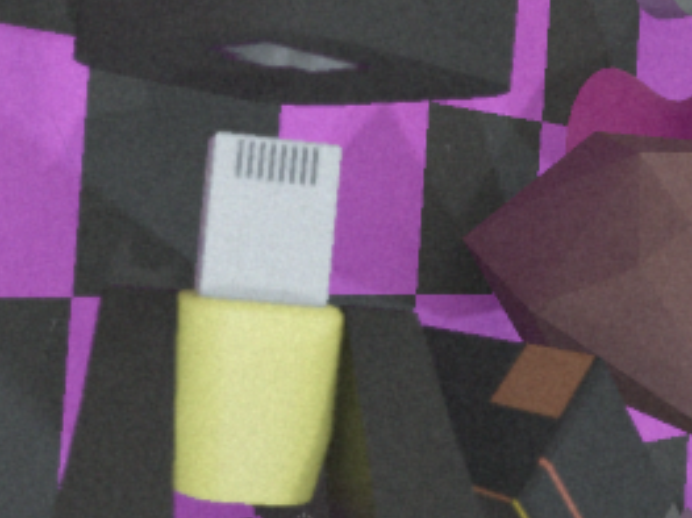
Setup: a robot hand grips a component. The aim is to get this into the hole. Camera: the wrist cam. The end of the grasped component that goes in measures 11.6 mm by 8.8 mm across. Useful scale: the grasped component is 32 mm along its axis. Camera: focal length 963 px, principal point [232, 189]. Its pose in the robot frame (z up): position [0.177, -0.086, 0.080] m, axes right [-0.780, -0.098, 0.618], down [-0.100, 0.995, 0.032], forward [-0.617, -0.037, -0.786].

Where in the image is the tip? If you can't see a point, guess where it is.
[273, 141]
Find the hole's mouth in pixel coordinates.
[290, 57]
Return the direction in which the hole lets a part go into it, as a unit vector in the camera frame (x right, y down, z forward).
[0.10, -0.99, 0.04]
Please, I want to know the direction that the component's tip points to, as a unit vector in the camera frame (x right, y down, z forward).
[0.10, -0.99, 0.04]
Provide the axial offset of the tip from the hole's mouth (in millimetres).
8.2 mm
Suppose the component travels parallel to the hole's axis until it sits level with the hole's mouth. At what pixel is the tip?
[281, 55]
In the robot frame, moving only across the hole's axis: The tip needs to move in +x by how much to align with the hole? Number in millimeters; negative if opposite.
-1.2
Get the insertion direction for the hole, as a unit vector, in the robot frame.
[0.00, -1.00, 0.00]
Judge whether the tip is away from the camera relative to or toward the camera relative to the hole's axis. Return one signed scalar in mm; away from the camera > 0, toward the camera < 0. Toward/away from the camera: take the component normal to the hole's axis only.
-0.9
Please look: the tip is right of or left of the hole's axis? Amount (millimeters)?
left, 0.9 mm
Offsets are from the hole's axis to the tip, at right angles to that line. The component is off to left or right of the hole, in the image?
Left
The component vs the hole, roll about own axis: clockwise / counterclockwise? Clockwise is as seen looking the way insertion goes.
counterclockwise
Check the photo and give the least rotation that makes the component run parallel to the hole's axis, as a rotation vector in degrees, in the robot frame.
[0, 0, 0]
